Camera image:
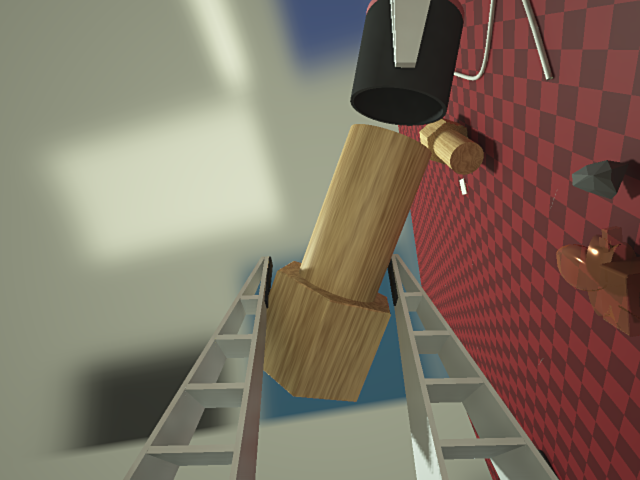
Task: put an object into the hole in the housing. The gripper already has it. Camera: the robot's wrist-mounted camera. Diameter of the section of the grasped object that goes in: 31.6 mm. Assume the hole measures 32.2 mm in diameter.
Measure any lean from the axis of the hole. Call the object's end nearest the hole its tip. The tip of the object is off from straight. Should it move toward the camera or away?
away

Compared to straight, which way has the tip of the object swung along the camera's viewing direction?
Toward the camera

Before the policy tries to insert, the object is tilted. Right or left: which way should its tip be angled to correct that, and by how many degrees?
Left, 10 degrees

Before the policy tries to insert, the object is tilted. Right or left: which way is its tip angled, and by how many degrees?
Right, 10 degrees

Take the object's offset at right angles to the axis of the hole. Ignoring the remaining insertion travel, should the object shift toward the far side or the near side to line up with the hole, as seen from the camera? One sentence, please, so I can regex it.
It should shift toward the near side.

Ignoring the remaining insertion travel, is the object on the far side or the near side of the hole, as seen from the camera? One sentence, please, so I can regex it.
It is on the far side.

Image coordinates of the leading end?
(390, 141)

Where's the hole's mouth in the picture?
(397, 108)

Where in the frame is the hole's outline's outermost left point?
(353, 102)

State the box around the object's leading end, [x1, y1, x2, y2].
[351, 123, 431, 156]

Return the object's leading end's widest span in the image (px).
85 px

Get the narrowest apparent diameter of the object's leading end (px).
19 px

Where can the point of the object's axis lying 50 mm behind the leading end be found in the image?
(344, 265)

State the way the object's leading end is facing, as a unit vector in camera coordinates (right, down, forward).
[0.34, -0.93, -0.11]

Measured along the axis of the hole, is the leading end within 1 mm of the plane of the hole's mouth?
No

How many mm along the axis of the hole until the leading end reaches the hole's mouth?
11 mm

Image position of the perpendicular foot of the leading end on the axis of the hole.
(391, 138)

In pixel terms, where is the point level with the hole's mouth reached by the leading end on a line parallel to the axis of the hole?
(396, 111)
